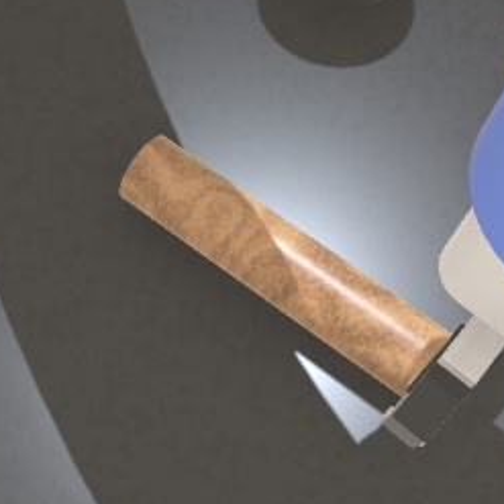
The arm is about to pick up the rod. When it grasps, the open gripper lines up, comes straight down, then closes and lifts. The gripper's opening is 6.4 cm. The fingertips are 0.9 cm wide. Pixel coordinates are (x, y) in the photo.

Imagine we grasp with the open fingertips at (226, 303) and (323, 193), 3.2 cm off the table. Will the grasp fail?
Yes
